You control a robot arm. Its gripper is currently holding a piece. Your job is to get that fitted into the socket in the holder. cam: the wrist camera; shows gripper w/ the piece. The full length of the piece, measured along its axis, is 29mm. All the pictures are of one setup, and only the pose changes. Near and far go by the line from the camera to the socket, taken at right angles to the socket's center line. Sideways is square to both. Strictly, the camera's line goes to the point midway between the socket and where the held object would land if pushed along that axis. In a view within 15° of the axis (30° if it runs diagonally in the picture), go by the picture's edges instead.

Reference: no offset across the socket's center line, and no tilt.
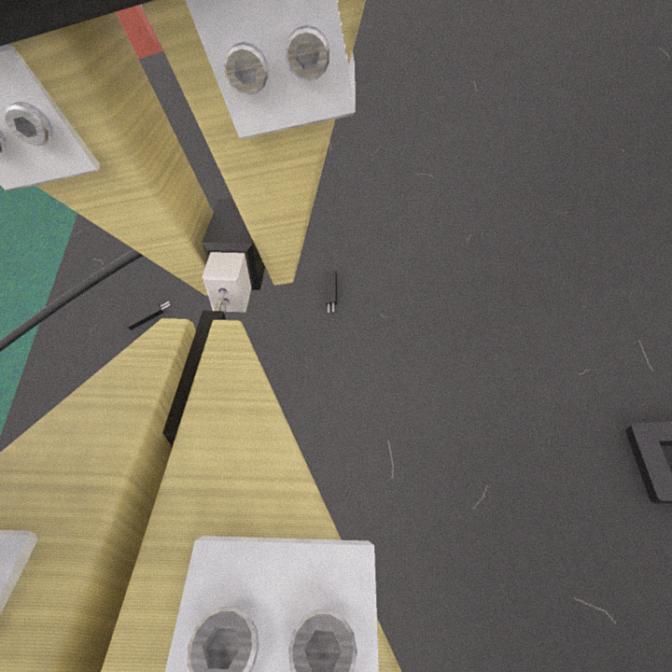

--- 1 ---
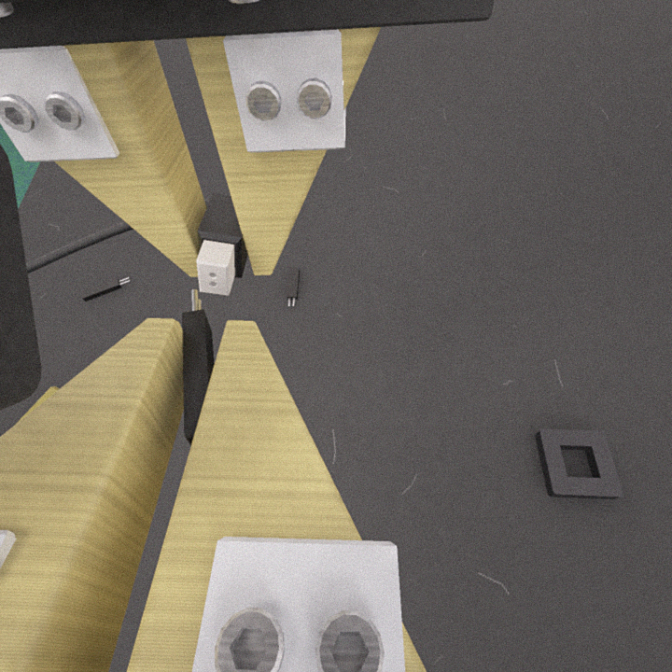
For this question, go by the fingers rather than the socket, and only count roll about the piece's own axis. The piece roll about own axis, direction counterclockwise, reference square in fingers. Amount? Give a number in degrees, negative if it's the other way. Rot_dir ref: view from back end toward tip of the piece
-0.3
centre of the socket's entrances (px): (213,279)

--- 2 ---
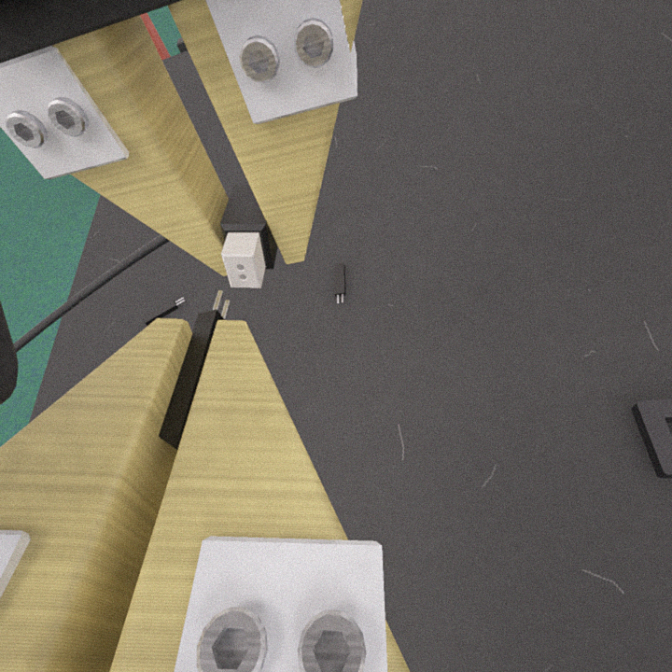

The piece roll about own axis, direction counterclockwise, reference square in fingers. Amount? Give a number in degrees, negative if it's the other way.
18.5
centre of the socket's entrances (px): (241,272)

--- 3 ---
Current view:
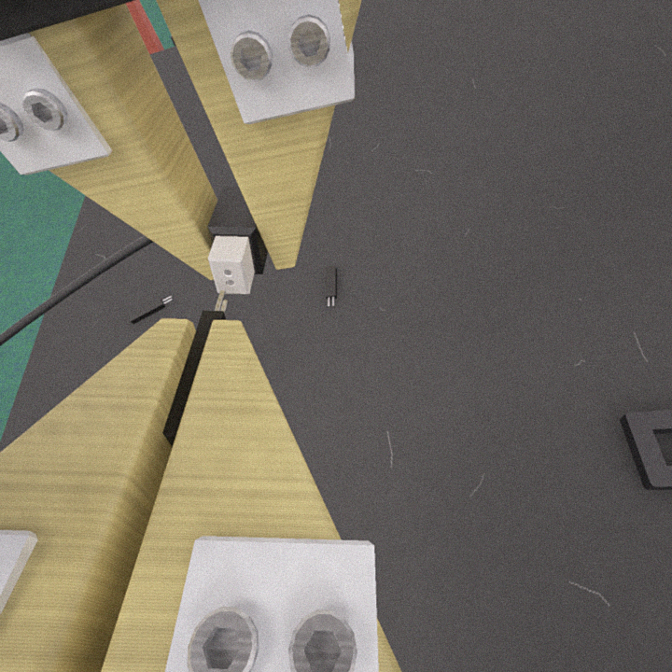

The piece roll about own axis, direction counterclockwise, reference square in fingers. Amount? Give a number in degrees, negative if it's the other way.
0.0
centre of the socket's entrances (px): (229,278)

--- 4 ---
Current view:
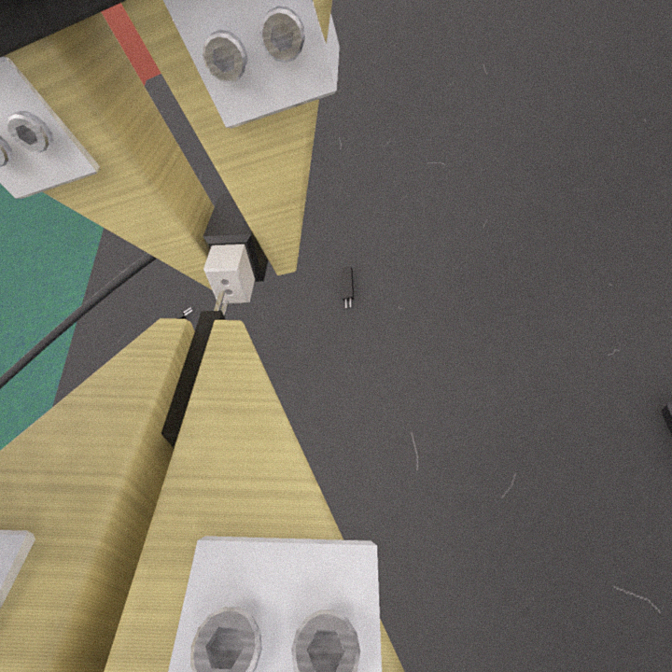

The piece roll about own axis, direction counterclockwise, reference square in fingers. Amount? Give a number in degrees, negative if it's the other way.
5.0
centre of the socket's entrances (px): (227,287)

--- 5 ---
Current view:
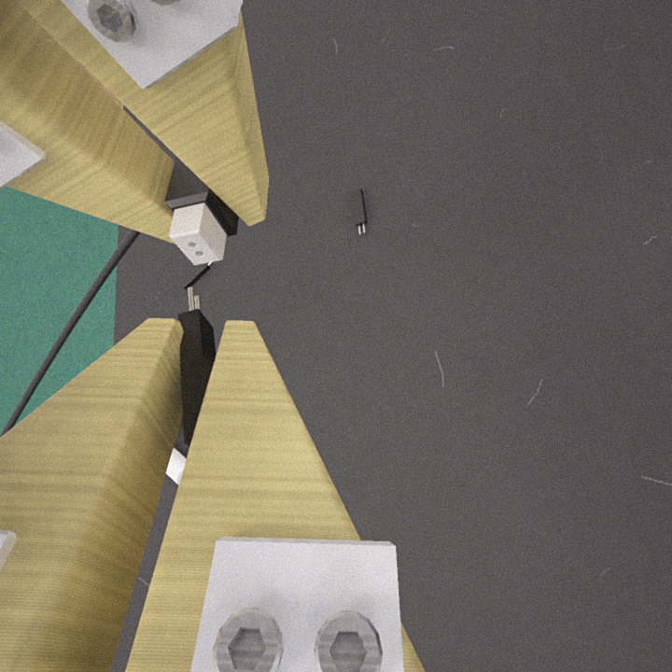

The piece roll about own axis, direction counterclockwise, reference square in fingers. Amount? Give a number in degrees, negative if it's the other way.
9.4
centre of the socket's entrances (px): (196,249)

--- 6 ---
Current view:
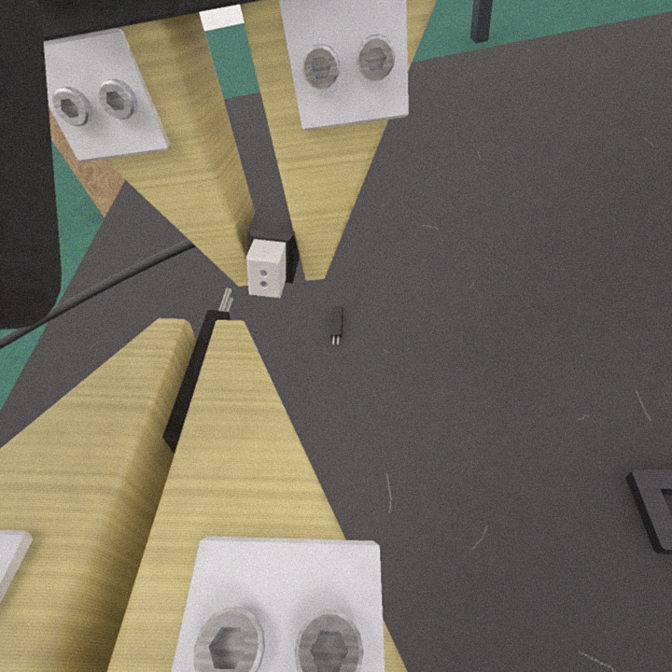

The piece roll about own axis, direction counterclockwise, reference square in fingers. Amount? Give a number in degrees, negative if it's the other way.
-4.0
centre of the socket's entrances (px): (263,279)

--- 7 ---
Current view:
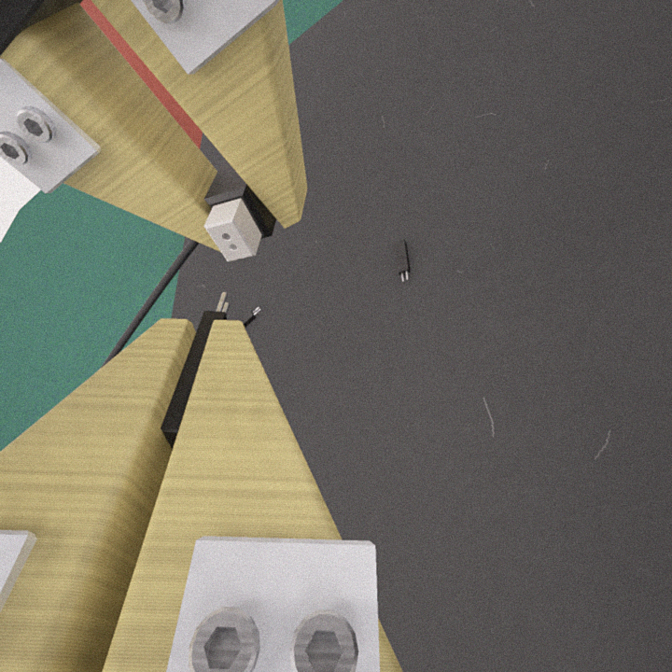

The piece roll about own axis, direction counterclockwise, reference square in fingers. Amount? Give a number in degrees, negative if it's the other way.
-1.2
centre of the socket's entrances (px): (230,242)
